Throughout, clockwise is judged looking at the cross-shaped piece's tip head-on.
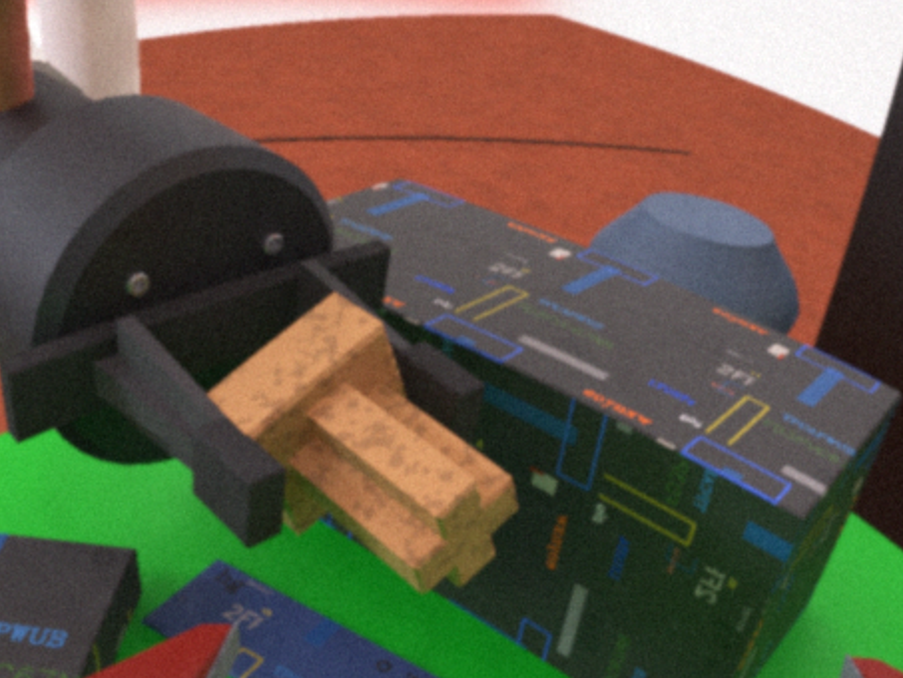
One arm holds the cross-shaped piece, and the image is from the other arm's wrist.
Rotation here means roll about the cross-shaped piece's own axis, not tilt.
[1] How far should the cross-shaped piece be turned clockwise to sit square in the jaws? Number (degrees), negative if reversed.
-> 24
